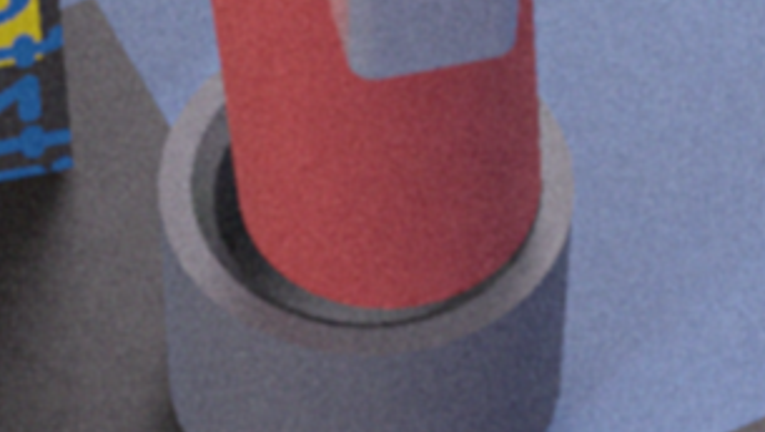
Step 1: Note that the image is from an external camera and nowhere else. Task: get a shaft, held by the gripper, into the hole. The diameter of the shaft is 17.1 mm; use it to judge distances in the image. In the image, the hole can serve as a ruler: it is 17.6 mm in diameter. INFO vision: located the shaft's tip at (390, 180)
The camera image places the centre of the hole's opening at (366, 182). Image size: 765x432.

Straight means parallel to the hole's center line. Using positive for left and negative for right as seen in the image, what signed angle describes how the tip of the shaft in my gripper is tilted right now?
-4°
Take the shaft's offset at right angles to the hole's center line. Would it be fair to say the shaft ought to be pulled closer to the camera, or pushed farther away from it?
pushed
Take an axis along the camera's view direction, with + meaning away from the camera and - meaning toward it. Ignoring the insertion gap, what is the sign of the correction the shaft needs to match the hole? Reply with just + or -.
+
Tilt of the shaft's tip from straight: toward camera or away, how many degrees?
Away, 2°
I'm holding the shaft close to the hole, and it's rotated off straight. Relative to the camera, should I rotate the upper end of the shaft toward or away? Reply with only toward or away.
away
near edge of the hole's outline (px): (364, 310)
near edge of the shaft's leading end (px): (389, 308)
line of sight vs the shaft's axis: 35°
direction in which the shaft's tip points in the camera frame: [0.07, 0.62, 0.78]
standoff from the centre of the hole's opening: 2.4 mm
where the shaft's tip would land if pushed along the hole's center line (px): (390, 204)
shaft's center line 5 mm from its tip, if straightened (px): (391, 126)
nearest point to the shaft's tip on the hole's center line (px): (366, 157)
